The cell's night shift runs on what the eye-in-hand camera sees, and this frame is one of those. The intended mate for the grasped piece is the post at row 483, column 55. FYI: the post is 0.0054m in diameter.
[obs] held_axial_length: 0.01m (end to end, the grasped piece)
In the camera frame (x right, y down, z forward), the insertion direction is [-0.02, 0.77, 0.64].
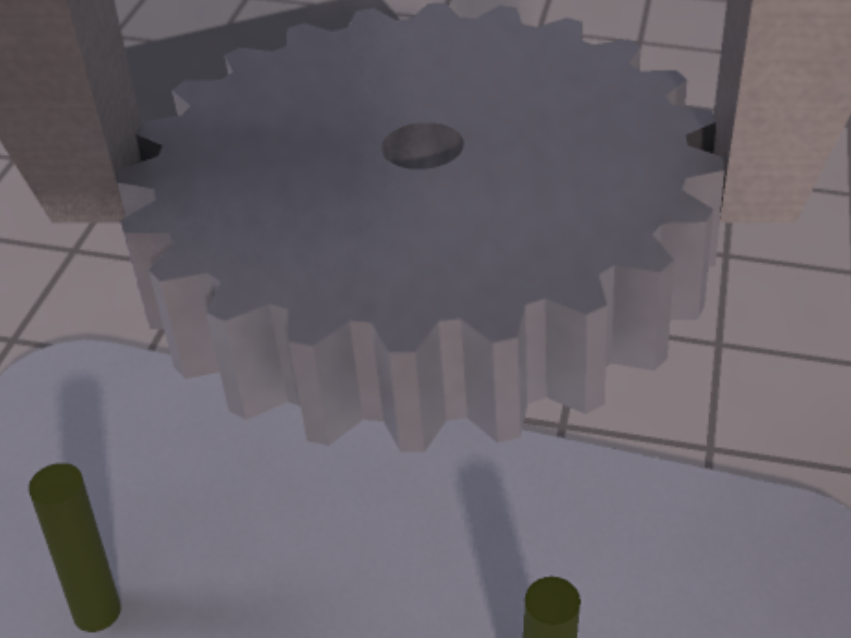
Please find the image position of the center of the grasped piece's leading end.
(430, 238)

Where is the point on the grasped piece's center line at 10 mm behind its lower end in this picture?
(422, 146)

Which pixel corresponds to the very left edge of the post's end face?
(28, 488)

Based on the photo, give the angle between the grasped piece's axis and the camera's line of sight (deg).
52

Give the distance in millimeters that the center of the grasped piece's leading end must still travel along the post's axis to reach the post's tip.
32 mm

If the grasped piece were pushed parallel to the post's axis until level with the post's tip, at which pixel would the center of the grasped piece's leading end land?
(435, 465)

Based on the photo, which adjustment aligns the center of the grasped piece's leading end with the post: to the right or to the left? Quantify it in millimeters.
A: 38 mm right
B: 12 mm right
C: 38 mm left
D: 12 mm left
C

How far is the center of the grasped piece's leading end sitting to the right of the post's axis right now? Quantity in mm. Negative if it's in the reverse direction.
38

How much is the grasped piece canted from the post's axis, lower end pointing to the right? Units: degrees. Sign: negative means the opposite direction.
2

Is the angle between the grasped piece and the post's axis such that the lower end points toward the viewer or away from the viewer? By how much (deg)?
3° toward
